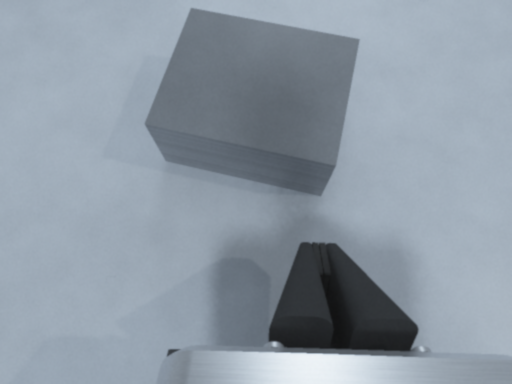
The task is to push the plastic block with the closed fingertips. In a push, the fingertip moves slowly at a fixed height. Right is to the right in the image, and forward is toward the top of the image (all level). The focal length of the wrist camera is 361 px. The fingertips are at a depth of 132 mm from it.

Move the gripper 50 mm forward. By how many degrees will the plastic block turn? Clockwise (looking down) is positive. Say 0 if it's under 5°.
-14

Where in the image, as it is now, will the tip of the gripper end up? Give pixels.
[309, 135]

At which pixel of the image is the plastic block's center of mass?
[257, 103]
